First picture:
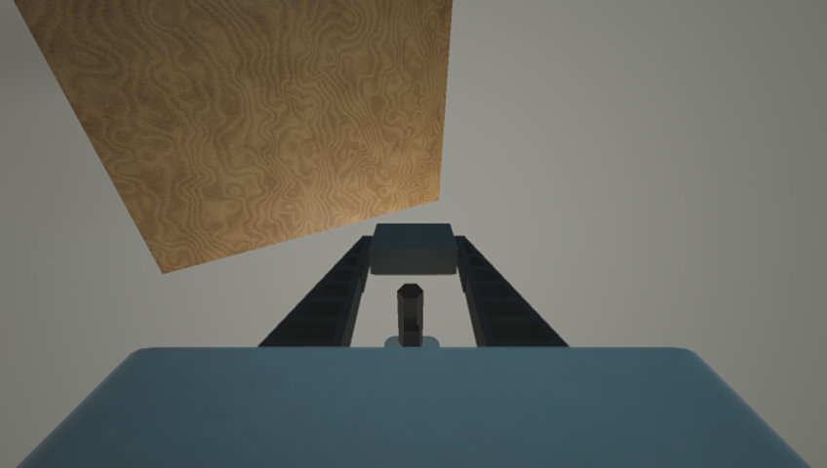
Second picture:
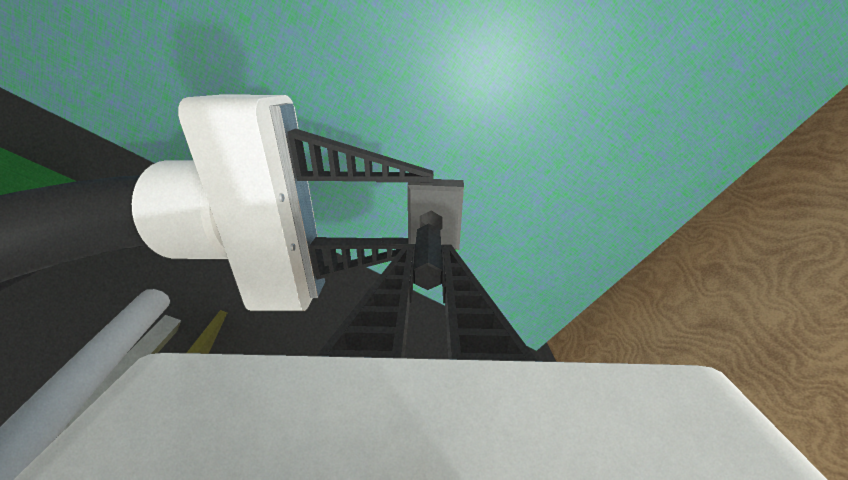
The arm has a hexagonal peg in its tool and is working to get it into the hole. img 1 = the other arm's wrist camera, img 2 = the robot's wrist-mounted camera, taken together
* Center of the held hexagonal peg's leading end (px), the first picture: (410, 289)
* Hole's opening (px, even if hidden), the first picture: (410, 263)
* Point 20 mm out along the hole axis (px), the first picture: (410, 293)
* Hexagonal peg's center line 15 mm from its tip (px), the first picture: (410, 309)
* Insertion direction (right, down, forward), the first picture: [0.00, -0.92, -0.39]
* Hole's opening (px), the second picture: (431, 222)
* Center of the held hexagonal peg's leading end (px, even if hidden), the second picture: (428, 234)
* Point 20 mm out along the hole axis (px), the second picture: (428, 236)
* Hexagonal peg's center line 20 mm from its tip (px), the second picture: (428, 251)
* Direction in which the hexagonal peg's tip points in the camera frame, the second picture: [0.02, -0.47, 0.88]
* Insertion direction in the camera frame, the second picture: [0.10, -0.47, 0.88]
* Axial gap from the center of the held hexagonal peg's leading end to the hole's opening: 17.4 mm
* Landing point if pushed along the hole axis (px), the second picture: (430, 222)
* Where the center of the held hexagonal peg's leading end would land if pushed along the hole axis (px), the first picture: (410, 263)

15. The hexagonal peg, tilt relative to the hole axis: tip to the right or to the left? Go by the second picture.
Left

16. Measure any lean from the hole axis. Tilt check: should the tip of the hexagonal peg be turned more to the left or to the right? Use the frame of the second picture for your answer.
right
